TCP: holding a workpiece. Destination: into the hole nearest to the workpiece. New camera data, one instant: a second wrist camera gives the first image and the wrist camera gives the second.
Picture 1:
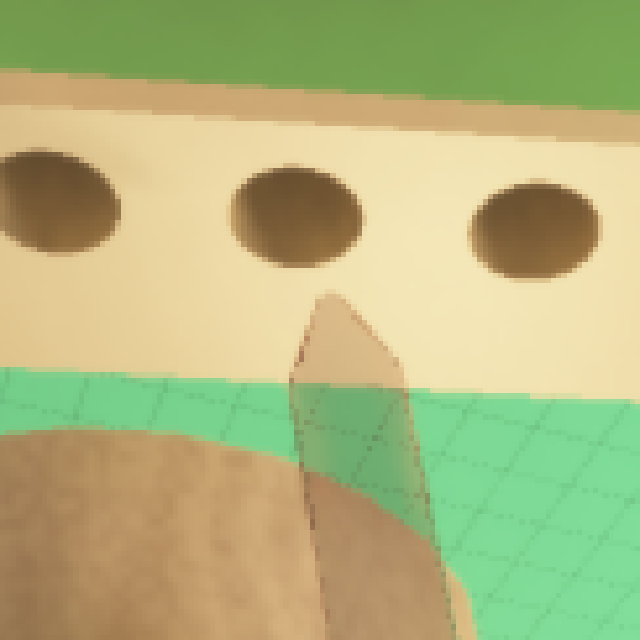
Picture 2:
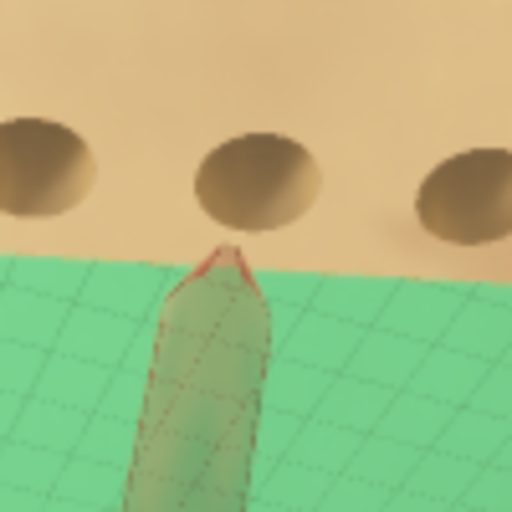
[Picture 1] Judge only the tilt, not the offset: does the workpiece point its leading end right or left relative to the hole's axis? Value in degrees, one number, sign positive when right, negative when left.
-9
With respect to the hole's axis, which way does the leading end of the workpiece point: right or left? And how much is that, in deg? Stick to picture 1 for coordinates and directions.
left, 9°
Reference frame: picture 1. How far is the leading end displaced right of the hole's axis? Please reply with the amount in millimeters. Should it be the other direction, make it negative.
3
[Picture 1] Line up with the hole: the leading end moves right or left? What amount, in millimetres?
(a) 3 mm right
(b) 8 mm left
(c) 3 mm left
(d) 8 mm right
c
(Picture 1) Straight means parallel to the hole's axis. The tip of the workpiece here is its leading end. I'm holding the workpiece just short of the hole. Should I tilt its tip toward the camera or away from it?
Away from the camera.
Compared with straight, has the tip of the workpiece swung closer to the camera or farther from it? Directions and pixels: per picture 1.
closer
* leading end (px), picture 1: [330, 301]
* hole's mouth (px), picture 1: [296, 218]
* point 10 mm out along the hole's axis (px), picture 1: [292, 309]
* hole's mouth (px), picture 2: [257, 183]
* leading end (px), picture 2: [228, 254]
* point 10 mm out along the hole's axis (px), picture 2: [264, 264]
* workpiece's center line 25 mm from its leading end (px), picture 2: [190, 468]
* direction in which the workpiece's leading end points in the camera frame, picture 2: [0.14, -0.77, 0.62]
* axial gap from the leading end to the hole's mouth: 9 mm
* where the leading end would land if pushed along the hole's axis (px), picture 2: [223, 182]
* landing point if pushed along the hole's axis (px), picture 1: [332, 220]
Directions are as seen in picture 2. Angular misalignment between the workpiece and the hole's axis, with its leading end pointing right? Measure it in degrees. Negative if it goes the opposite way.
9
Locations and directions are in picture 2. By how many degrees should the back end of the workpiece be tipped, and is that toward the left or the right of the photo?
9°, toward the right.
